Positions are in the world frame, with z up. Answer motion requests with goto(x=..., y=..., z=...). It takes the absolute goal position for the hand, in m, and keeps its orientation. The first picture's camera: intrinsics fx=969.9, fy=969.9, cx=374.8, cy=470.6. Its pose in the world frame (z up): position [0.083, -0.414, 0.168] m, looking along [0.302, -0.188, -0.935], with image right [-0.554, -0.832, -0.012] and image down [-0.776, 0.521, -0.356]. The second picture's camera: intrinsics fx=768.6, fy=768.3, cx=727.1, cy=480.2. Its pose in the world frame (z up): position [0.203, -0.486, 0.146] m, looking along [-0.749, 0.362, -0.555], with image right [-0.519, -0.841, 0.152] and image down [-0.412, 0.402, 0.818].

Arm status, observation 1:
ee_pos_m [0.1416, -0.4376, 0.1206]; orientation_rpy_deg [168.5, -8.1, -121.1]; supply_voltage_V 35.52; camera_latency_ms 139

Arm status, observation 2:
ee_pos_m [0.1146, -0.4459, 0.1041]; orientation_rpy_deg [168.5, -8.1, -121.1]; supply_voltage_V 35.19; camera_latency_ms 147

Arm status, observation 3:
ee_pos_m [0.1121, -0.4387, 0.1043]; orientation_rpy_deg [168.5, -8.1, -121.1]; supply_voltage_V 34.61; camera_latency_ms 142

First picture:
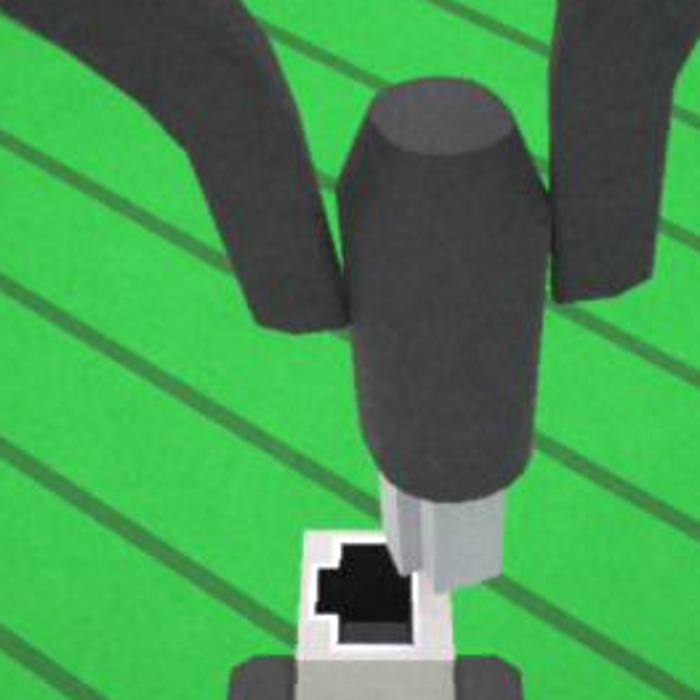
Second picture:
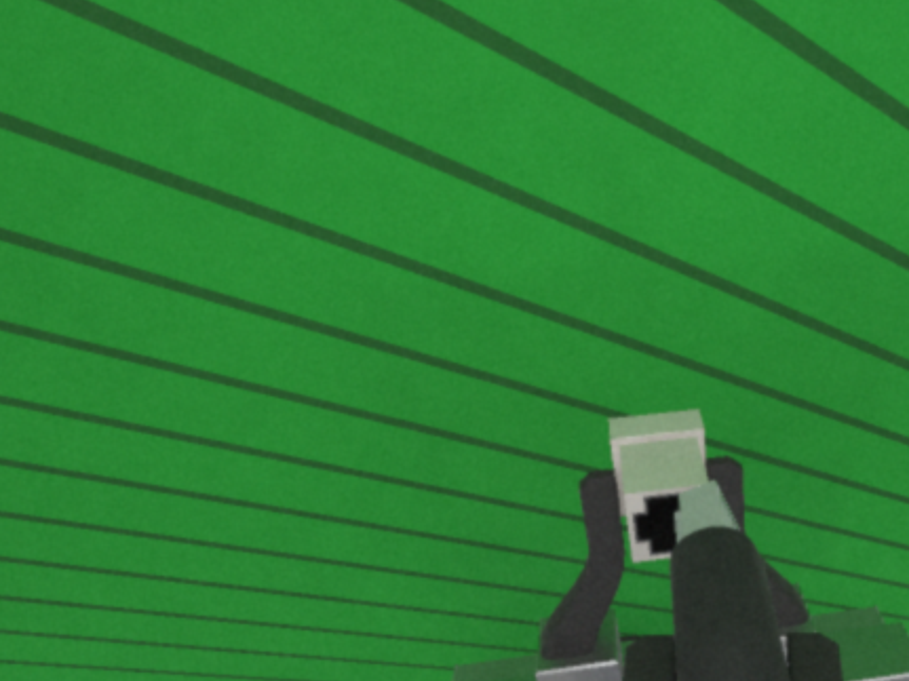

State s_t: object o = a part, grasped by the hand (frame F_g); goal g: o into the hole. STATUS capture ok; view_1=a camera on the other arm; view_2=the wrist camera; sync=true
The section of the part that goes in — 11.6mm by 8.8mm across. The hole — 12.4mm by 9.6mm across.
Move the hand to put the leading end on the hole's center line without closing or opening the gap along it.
goto(x=0.1129, y=-0.4309, z=0.1058)
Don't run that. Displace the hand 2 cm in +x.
goto(x=0.1321, y=-0.4387, z=0.1043)
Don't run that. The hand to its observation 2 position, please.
goto(x=0.1146, y=-0.4459, z=0.1041)
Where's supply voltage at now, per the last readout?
34.61 V
